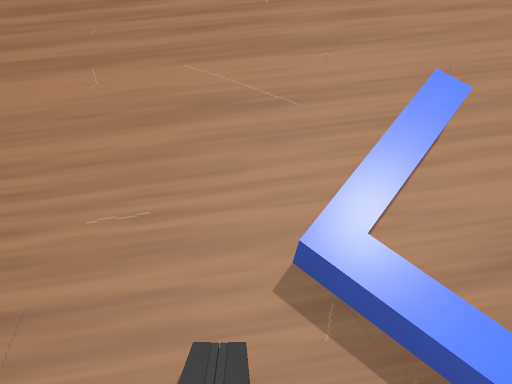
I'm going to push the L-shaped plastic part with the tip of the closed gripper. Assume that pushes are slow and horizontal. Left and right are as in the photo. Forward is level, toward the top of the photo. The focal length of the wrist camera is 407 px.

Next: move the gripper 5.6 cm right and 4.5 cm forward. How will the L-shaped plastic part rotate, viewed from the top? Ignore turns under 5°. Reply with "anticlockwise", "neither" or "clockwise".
neither
